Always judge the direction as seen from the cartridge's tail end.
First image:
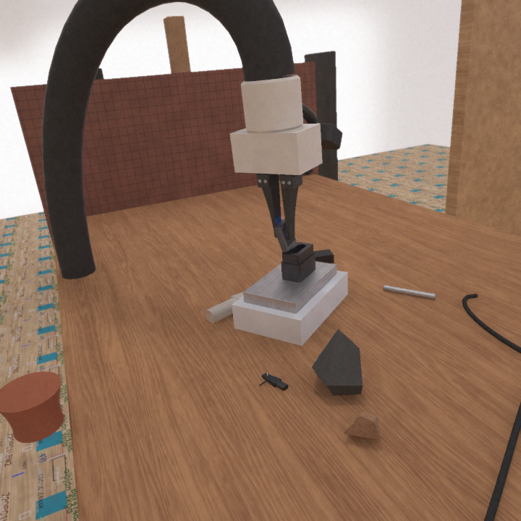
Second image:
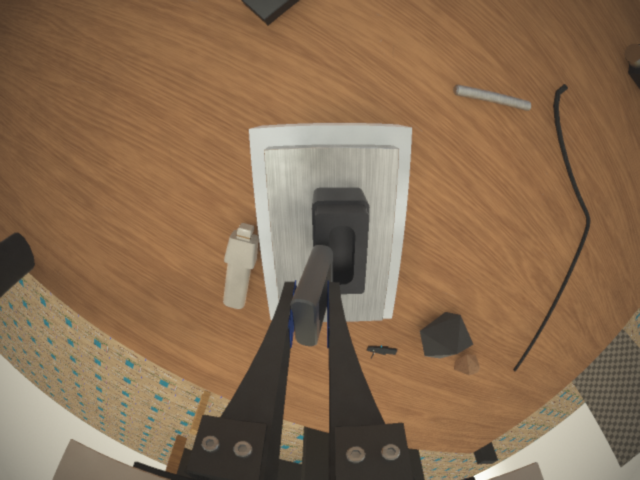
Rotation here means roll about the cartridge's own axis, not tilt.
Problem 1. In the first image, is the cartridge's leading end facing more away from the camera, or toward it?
away
